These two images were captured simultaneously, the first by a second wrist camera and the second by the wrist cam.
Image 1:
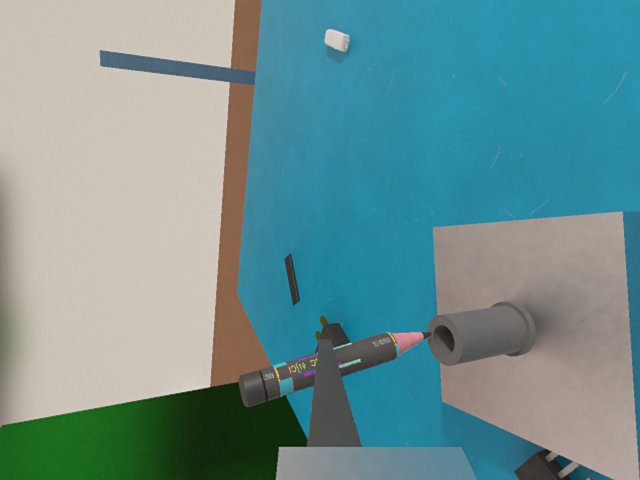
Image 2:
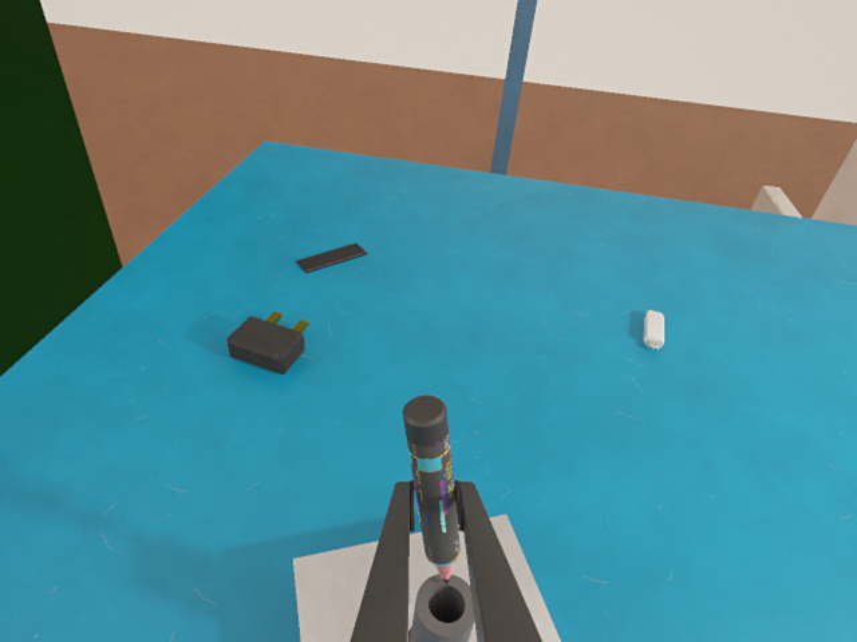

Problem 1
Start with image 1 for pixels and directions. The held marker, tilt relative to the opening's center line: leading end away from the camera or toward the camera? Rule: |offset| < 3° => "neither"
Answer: Toward
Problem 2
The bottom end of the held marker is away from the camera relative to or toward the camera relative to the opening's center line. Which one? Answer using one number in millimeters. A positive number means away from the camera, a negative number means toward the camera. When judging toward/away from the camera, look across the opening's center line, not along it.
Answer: 6
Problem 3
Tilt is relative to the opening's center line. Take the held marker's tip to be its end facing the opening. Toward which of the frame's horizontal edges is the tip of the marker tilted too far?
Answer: Toward the top edge
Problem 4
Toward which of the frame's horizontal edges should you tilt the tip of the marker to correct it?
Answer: Toward the bottom edge
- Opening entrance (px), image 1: (443, 340)
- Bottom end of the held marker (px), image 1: (430, 333)
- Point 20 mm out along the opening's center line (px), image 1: (407, 346)
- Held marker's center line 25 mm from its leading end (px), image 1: (384, 347)
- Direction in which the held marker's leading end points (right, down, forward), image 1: [0.93, -0.18, 0.32]
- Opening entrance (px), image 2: (446, 603)
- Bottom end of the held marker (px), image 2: (446, 582)
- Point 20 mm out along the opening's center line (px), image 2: (452, 576)
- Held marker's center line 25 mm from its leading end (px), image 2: (441, 543)
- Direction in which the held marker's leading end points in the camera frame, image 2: [0.10, 0.82, 0.57]
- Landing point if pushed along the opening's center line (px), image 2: (446, 584)
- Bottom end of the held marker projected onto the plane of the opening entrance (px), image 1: (432, 333)
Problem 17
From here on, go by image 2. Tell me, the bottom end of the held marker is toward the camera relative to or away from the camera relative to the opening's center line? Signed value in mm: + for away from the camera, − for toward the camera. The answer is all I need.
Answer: 7
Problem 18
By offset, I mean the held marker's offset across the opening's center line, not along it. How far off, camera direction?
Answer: 7 mm too far from the camera.
